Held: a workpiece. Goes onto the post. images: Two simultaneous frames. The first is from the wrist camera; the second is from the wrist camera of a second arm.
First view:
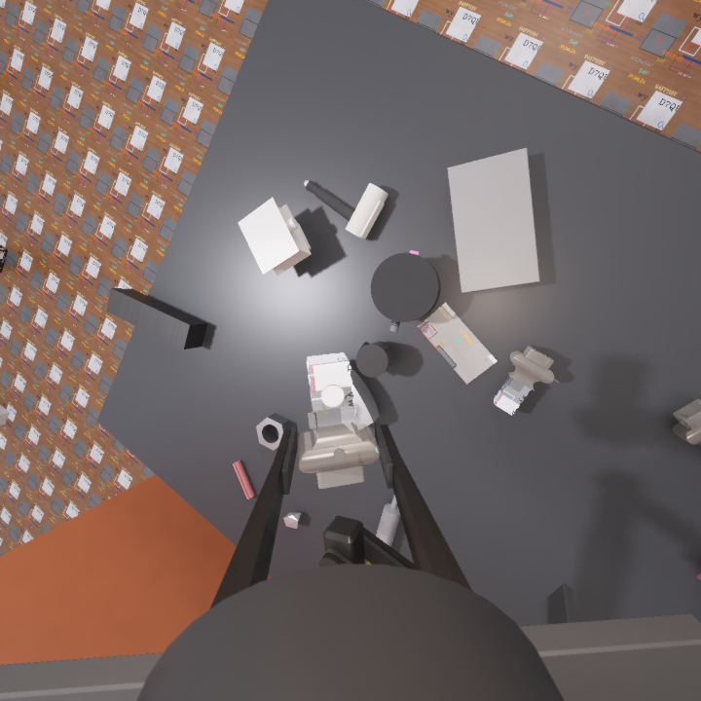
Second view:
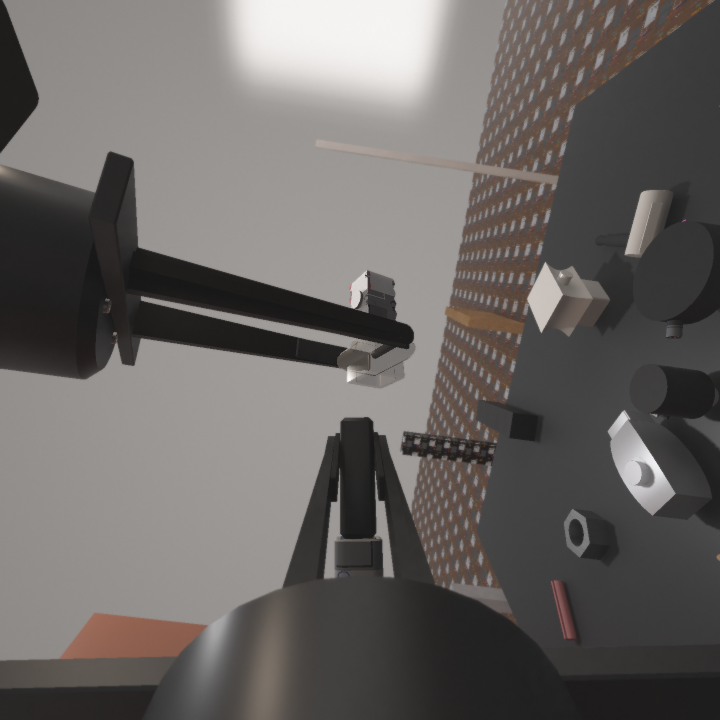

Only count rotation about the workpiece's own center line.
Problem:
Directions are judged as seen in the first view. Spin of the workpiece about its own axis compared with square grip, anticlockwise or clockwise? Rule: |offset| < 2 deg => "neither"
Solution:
Anticlockwise
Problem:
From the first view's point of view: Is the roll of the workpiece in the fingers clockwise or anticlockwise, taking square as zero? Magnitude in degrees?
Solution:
Anticlockwise, 6 deg
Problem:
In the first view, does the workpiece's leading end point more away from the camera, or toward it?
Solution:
Away
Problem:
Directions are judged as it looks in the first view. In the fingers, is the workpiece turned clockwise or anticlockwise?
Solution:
Anticlockwise
